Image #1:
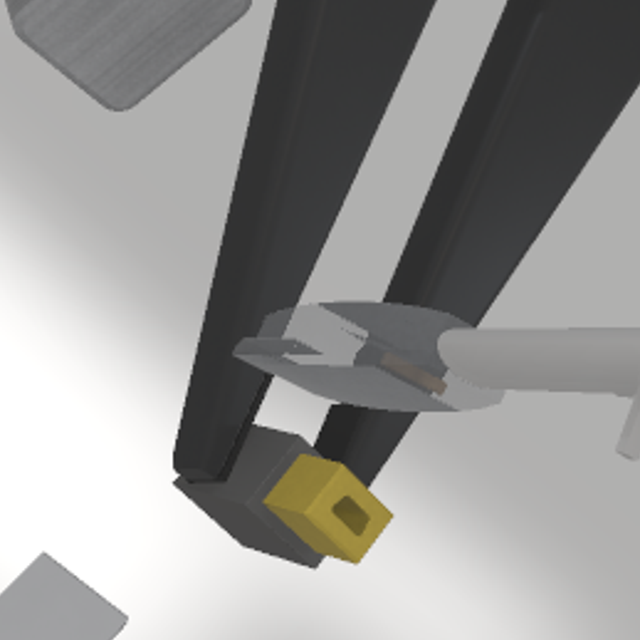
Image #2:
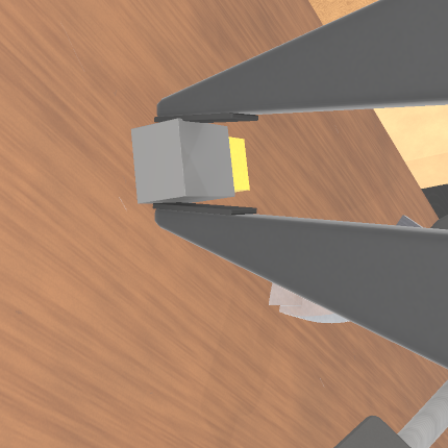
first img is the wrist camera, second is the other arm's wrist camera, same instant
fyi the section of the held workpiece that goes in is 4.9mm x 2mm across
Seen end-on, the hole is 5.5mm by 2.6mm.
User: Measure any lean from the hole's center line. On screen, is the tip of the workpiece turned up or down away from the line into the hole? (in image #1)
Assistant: down
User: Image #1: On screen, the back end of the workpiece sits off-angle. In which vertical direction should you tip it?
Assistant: Down
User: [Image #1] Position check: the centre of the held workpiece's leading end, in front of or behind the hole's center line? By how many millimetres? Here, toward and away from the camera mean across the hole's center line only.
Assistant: 21.4 mm in front
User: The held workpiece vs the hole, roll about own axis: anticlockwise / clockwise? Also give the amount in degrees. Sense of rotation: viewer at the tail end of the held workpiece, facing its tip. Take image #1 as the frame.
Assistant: 16° anticlockwise
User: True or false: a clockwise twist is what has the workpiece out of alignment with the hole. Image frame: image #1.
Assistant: False
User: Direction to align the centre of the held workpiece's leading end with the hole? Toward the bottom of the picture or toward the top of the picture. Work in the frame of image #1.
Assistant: Down
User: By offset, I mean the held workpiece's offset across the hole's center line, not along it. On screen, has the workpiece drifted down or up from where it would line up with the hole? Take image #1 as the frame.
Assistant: Up
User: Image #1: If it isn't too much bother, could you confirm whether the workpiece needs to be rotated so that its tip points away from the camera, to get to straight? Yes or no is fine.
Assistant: No
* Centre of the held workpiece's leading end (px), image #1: (254, 355)
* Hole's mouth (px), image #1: (352, 515)
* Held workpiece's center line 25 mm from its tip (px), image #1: (385, 357)
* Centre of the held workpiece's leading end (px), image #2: (274, 293)
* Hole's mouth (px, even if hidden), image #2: (232, 167)
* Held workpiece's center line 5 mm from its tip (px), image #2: (286, 294)
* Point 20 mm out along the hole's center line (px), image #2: (279, 170)
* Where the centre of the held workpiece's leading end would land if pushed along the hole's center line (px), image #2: (260, 297)
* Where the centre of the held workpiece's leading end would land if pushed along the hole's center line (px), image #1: (224, 349)
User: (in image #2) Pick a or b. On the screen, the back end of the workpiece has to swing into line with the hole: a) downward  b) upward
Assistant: b
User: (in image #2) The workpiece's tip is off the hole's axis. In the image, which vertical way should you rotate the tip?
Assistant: Down
